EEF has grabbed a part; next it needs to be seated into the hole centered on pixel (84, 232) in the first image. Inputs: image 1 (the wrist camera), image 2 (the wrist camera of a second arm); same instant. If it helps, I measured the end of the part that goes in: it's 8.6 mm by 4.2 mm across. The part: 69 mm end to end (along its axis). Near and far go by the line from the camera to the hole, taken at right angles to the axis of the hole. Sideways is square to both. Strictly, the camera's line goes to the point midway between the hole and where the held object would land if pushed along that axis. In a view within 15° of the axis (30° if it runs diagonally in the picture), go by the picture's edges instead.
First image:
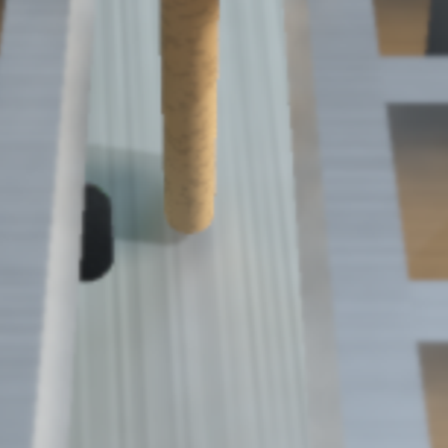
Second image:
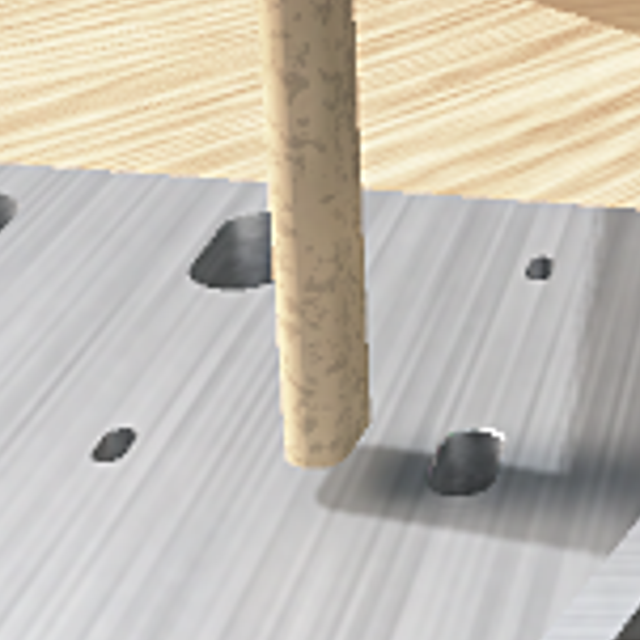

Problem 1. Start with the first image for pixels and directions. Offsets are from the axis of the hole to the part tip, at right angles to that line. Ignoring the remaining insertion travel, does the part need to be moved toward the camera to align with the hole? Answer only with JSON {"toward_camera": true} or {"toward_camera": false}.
{"toward_camera": true}
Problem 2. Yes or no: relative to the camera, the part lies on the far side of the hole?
Yes
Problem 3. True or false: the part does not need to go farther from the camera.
True
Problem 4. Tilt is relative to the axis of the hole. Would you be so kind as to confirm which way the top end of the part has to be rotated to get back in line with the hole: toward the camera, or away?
Away
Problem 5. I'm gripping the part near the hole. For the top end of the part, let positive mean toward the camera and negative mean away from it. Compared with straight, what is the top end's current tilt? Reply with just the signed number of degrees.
2
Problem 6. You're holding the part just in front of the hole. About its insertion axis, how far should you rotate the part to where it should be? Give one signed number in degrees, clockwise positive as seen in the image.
-4°
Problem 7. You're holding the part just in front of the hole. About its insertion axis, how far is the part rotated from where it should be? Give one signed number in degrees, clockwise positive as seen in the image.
+4°
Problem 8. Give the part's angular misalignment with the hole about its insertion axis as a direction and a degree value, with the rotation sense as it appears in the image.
clockwise 4 deg
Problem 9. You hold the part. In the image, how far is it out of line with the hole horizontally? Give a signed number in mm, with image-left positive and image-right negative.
-9 mm
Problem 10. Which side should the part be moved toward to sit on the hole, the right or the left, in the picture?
left
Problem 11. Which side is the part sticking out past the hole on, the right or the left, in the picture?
right
